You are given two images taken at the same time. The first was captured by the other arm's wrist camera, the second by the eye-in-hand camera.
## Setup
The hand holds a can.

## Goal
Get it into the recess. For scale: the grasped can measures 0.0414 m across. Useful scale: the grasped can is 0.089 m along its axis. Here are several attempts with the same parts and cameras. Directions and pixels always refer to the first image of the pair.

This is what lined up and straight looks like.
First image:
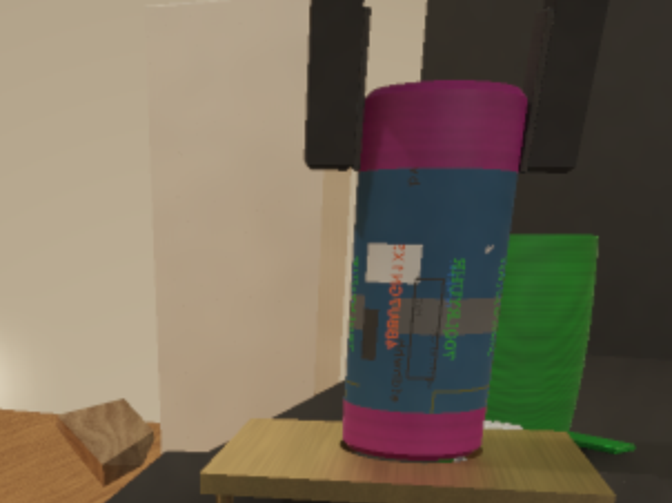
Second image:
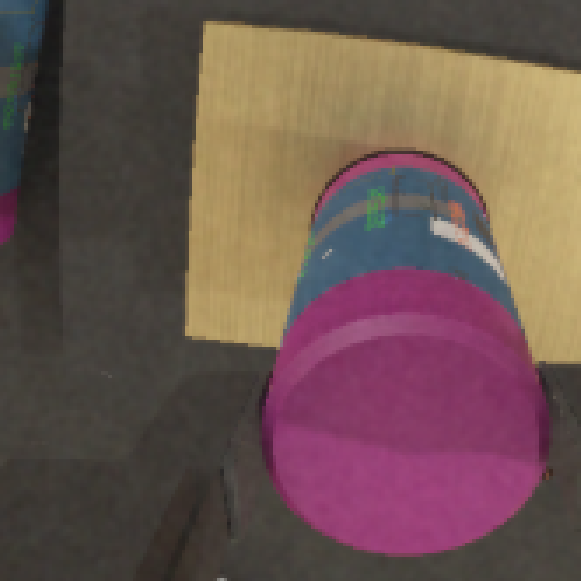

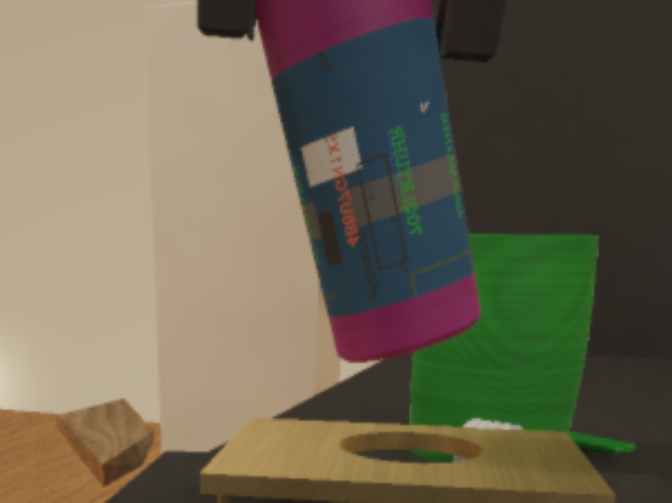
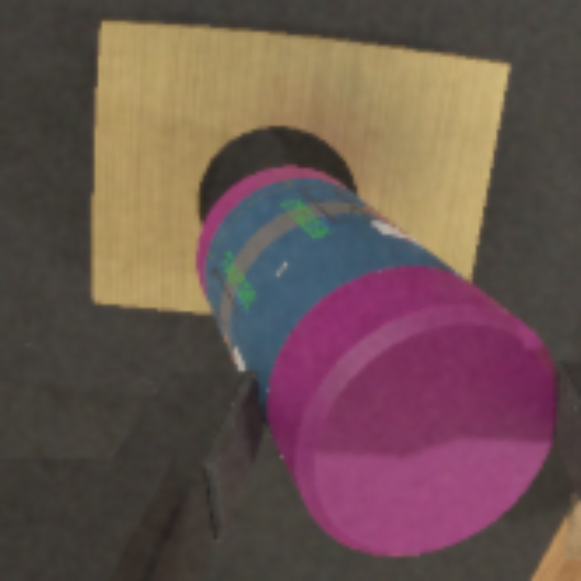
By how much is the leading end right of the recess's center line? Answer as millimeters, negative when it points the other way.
-3
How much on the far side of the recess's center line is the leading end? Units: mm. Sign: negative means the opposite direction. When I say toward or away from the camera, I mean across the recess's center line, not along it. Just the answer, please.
2
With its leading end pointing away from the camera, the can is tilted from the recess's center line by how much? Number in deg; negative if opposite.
3.8
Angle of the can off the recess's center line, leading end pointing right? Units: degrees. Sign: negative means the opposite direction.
17.1

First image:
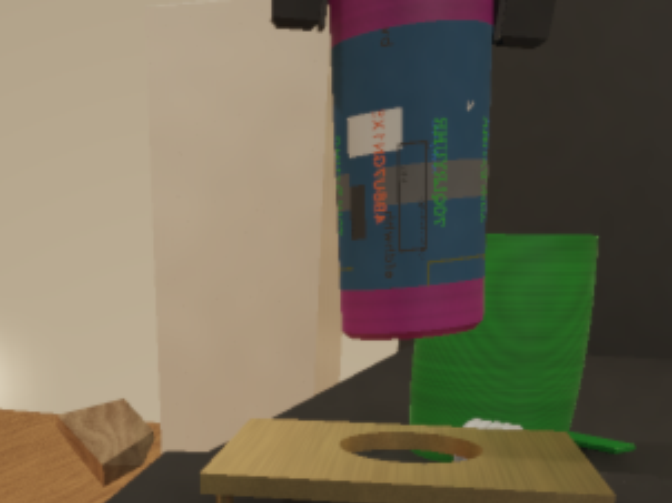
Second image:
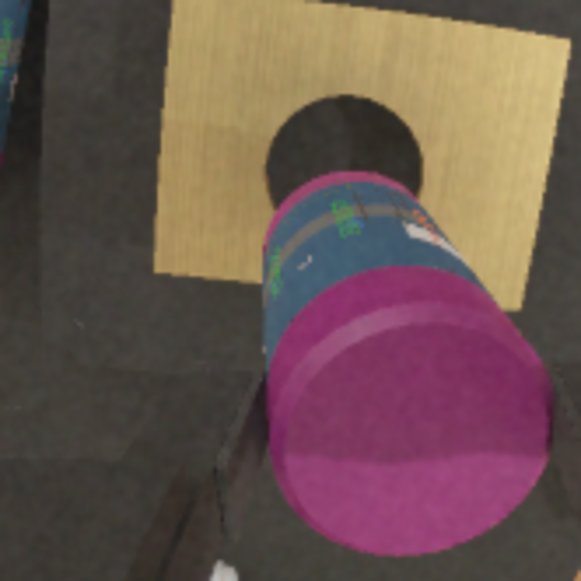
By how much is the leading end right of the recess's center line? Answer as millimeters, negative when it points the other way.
-3
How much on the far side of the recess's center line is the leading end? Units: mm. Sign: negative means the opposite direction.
13
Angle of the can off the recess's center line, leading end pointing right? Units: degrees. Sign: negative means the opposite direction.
5.8

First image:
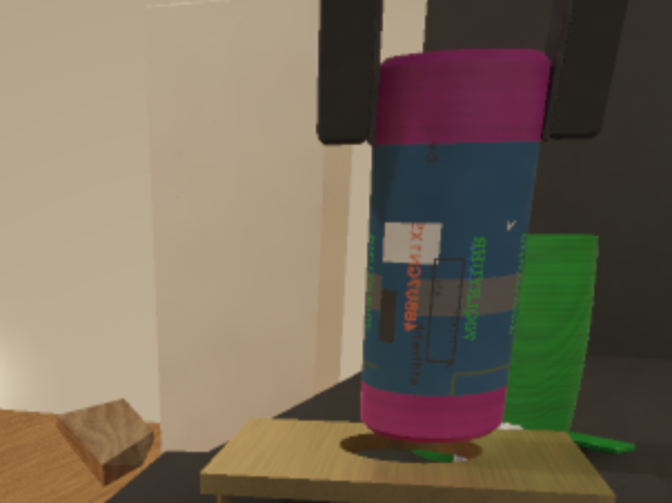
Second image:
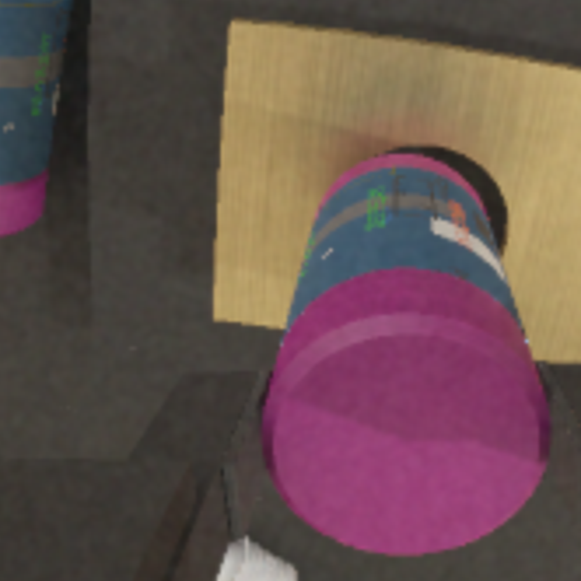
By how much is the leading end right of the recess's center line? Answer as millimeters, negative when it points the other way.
5
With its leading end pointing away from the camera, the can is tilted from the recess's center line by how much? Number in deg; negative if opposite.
4.7
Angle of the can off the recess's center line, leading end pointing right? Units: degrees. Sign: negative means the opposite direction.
0.9

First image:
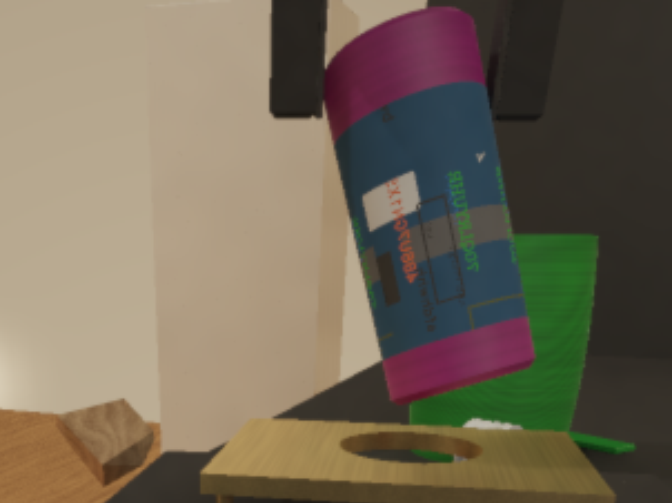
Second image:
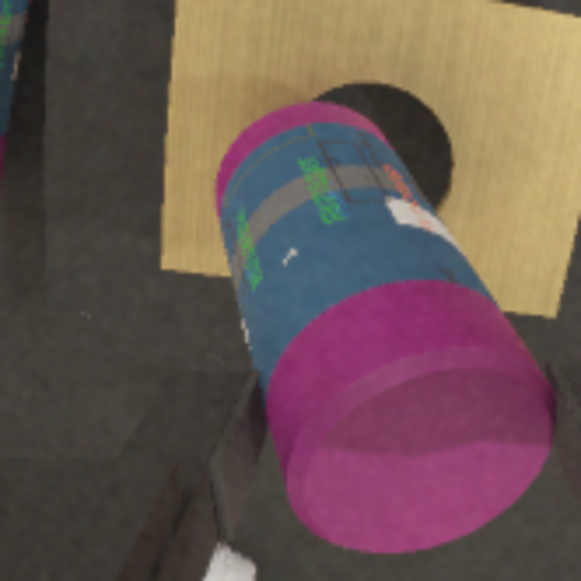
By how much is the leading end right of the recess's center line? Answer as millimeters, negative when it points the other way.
13
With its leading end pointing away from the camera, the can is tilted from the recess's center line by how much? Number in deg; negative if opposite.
-8.9
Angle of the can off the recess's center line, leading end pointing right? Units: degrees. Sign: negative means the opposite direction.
18.4
